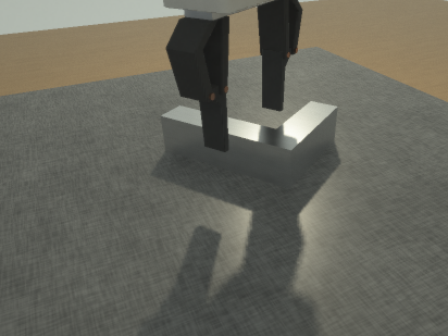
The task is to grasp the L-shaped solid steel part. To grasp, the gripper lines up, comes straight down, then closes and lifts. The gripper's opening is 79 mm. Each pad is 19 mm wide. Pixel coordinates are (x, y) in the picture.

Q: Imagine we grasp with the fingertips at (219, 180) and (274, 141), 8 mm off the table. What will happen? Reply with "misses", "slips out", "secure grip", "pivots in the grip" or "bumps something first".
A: secure grip
